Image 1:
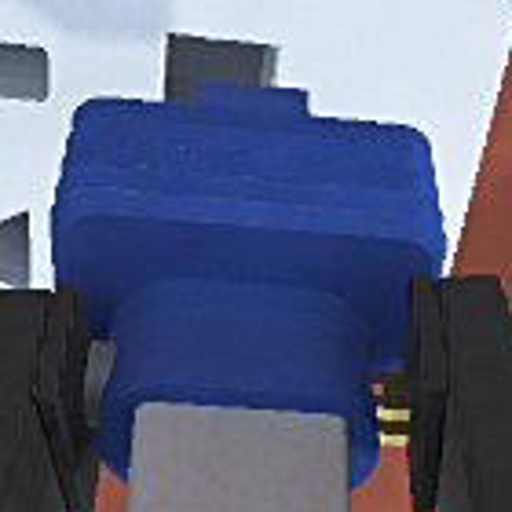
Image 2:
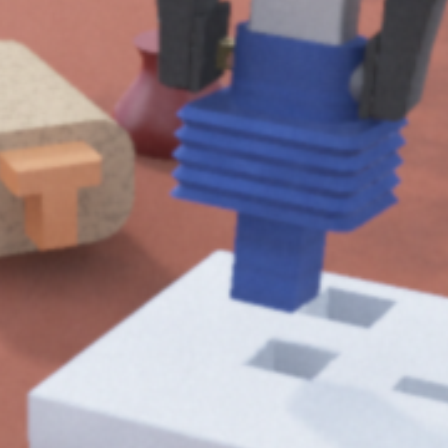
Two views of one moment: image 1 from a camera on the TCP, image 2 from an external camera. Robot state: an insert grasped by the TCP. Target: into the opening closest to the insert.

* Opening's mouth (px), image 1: (217, 93)
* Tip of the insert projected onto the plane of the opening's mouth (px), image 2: (272, 356)
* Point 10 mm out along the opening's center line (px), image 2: (294, 308)
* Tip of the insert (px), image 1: (248, 131)
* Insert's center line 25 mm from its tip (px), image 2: (288, 167)
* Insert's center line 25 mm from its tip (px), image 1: (243, 267)

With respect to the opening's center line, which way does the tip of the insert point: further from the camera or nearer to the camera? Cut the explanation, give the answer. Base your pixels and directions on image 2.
Nearer

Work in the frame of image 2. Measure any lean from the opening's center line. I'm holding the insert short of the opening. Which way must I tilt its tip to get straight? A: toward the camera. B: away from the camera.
B

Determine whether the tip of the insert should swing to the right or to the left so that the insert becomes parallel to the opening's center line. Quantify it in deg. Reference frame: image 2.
4° right

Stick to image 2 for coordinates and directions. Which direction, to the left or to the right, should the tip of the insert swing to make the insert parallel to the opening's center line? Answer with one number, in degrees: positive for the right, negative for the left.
+4
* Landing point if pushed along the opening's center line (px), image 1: (246, 89)
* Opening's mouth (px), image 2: (292, 358)

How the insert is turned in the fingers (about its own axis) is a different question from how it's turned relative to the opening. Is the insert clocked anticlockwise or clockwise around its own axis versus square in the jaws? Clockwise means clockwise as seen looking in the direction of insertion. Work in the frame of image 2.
Clockwise
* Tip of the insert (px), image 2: (274, 298)

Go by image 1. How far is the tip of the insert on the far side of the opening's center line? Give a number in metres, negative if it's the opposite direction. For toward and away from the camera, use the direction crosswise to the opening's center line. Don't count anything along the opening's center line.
-0.0006
